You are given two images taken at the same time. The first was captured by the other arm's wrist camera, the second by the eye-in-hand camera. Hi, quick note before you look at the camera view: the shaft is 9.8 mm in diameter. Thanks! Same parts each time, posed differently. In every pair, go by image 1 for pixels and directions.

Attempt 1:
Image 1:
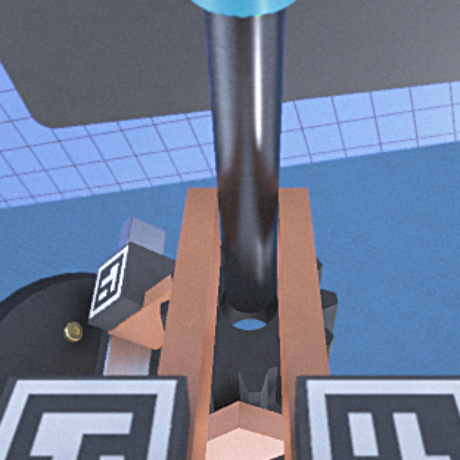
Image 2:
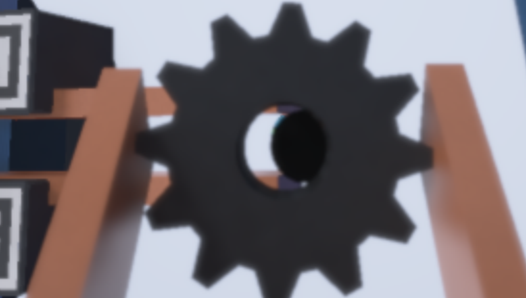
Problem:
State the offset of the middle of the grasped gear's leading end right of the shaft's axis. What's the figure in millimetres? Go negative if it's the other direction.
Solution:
-0.2
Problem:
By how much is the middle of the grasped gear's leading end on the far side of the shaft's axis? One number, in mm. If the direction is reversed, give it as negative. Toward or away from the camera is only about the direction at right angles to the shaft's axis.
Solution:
-2.7

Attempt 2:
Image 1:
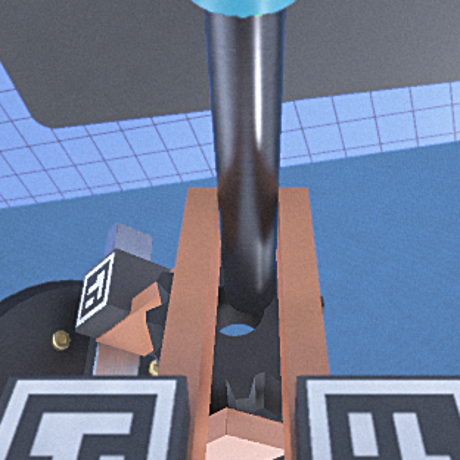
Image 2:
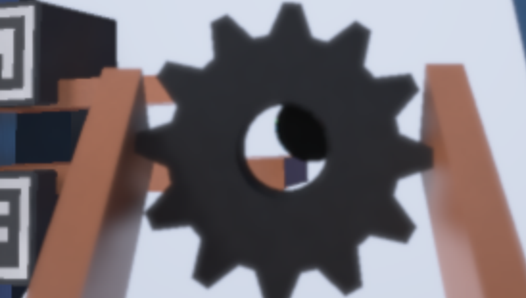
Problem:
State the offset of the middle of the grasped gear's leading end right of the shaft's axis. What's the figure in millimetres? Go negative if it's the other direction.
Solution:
-2.8
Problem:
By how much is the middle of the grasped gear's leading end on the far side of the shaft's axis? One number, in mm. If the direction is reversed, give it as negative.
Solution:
-3.5

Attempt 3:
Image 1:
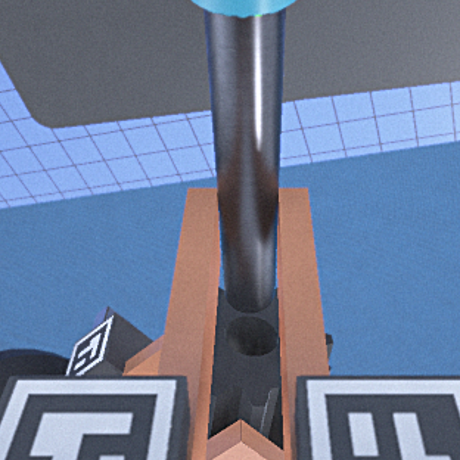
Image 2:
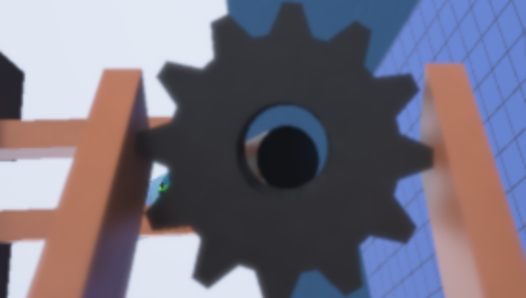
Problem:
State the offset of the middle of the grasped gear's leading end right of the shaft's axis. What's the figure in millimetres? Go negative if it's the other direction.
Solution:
+0.1
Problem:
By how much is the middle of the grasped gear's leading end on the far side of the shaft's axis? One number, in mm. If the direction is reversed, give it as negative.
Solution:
-3.9

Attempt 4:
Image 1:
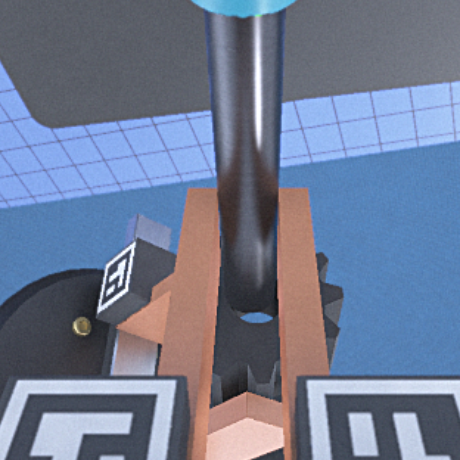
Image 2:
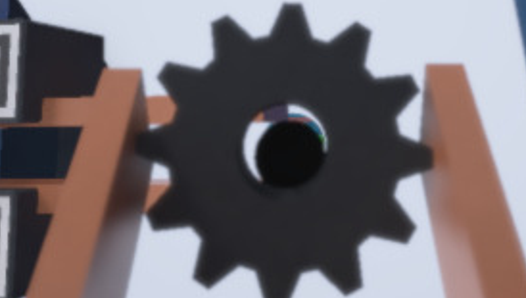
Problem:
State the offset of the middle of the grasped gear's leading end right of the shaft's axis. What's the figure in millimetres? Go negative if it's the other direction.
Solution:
+1.4
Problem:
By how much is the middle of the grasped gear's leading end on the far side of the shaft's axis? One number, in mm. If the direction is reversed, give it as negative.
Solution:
-0.6

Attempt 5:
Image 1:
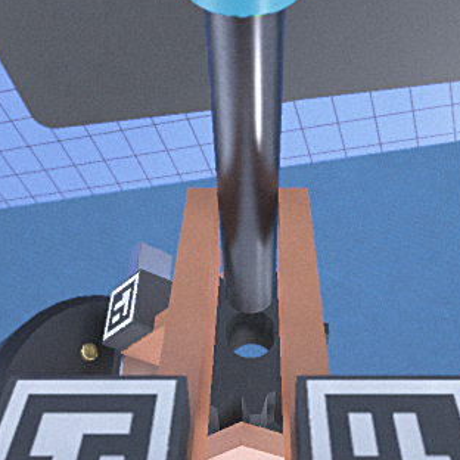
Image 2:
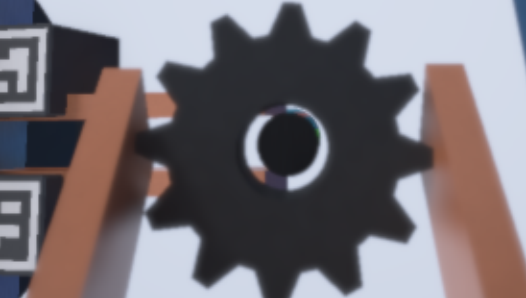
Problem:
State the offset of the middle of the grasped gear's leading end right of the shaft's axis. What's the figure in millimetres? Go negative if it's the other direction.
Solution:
0.0
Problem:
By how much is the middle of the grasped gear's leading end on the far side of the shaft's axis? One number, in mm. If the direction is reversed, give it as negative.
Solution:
0.0
